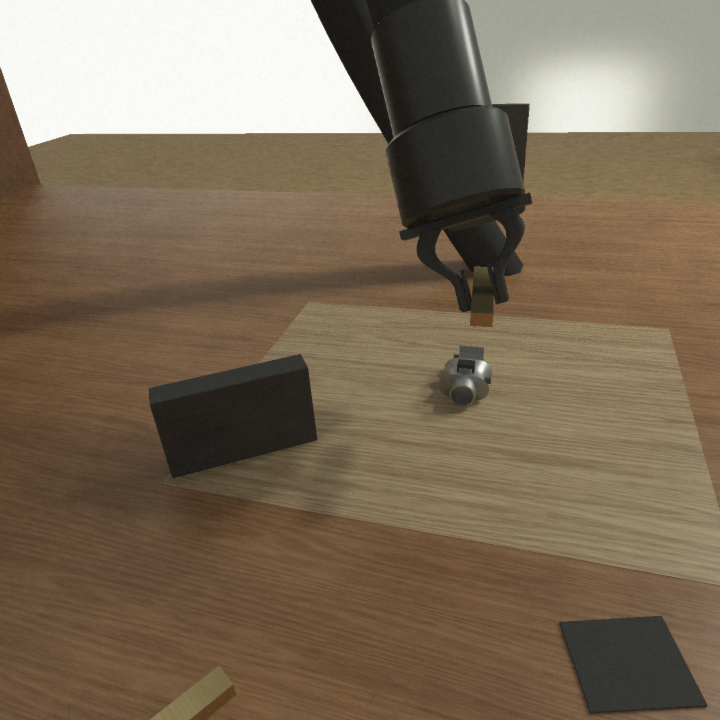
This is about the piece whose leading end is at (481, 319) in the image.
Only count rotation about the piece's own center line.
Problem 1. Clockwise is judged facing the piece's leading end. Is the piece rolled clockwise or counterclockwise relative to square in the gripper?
Clockwise
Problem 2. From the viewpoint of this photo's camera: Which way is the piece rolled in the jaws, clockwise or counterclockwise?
Clockwise
